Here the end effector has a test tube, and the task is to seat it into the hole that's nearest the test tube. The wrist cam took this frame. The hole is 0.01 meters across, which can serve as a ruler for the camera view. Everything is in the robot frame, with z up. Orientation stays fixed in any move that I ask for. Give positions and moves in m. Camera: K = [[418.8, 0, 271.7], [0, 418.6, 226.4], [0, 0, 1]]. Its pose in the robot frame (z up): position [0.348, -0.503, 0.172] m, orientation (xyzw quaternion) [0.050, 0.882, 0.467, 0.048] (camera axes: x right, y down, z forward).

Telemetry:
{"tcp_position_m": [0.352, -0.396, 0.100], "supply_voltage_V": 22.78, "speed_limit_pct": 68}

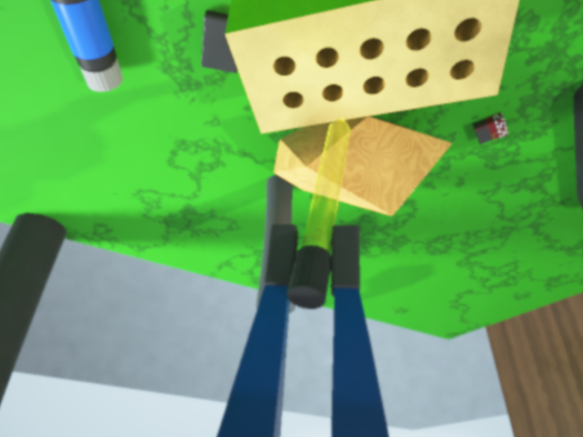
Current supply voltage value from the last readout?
22.78 V

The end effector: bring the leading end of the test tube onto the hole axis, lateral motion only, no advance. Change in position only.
[0.003, 0.005, 0.000]
